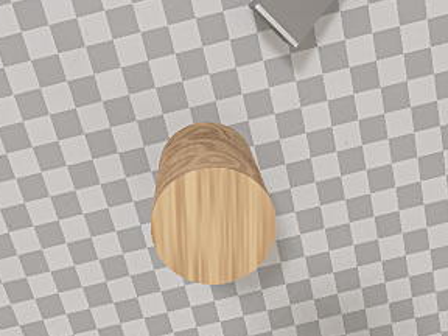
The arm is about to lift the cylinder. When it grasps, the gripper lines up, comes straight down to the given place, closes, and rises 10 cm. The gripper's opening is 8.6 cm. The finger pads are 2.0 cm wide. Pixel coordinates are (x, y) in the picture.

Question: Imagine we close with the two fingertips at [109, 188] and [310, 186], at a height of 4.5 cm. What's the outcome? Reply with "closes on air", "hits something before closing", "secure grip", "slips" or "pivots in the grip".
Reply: secure grip
